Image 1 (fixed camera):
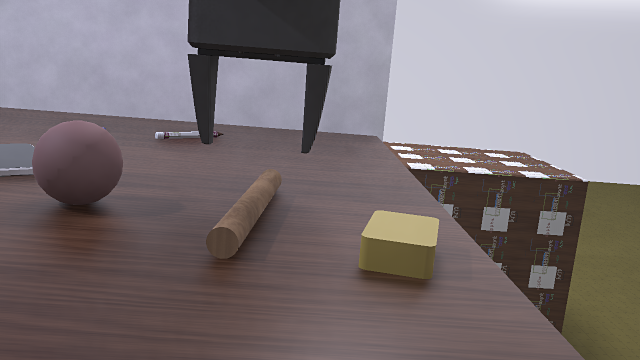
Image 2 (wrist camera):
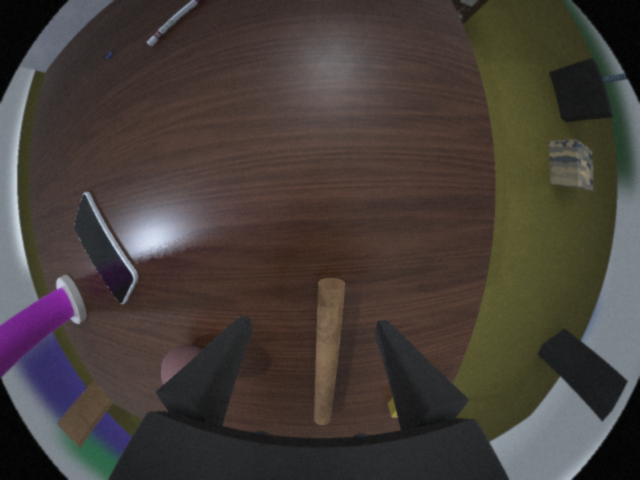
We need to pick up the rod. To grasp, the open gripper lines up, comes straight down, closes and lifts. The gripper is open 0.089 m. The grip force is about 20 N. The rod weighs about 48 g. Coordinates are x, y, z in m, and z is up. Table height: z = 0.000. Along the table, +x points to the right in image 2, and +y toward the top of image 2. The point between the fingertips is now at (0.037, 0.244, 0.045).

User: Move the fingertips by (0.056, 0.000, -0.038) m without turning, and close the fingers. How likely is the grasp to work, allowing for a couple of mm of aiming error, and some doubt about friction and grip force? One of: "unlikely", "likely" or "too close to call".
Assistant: unlikely

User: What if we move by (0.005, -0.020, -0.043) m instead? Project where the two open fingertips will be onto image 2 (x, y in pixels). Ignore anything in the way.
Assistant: (272, 316) and (368, 318)

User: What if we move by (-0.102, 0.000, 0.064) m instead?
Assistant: (101, 351) and (201, 392)

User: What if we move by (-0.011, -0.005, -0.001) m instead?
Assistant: (238, 329) and (359, 334)
